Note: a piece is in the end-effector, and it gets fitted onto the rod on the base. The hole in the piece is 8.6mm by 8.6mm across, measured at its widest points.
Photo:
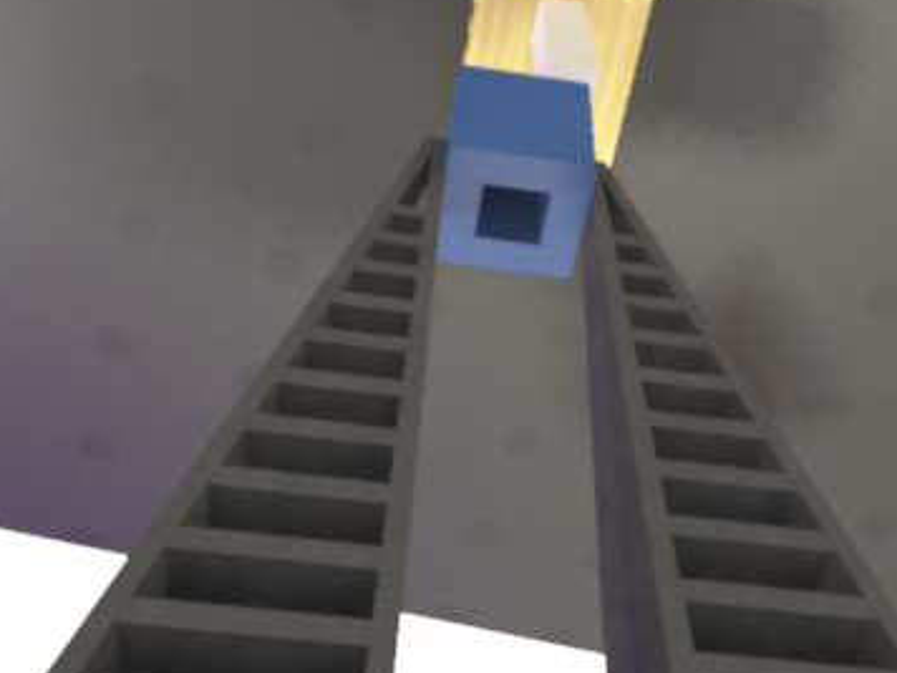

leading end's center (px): [514, 127]
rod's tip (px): [568, 89]
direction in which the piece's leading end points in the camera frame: [0.02, -0.60, 0.80]
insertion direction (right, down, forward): [-0.01, -0.48, 0.88]
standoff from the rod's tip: 1.09 cm
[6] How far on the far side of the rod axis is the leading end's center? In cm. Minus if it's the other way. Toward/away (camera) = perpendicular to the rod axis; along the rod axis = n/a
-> 0.05
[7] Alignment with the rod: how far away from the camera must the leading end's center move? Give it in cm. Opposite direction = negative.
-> -0.05
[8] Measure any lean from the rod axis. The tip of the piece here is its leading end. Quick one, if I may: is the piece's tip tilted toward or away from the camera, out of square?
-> Toward
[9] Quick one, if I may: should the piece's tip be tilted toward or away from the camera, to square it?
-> Away
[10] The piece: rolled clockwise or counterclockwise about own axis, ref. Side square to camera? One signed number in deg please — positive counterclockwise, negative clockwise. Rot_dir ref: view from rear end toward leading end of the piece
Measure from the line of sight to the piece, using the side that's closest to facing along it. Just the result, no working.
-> -8
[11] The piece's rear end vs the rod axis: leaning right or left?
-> left
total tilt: 8°
